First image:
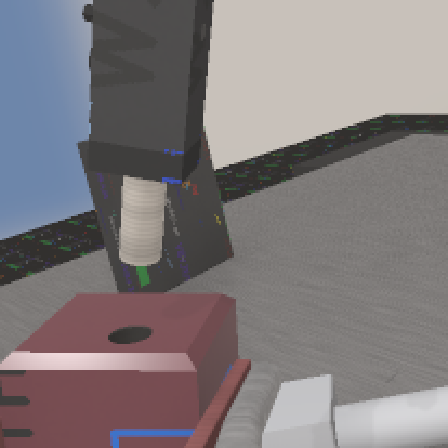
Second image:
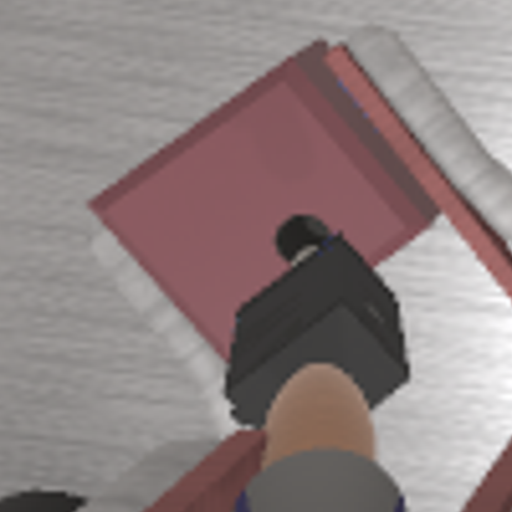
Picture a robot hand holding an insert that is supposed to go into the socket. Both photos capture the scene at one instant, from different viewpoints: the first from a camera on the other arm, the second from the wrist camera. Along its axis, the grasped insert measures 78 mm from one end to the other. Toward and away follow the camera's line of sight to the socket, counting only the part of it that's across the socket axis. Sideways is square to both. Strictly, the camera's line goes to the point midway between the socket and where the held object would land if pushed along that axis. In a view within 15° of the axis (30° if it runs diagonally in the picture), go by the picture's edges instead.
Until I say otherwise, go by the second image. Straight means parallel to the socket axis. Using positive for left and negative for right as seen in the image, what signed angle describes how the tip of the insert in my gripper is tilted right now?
11.8°
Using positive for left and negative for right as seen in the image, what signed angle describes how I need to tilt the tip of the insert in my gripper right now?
-11.8°
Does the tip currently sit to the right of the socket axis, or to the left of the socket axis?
Right
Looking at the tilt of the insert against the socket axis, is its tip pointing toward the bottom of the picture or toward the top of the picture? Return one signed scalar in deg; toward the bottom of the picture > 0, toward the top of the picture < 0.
+0.7
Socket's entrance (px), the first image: (130, 334)
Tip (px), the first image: (140, 257)
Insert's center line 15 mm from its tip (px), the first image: (147, 137)
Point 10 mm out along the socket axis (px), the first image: (123, 259)
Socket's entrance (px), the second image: (303, 240)
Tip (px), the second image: (318, 270)
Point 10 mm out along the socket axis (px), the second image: (278, 267)
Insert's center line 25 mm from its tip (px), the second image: (318, 346)
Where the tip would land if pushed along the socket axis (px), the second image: (343, 240)
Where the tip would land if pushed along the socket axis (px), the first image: (147, 342)
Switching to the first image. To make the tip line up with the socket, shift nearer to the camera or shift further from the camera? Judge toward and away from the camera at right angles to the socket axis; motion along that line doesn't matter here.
Further
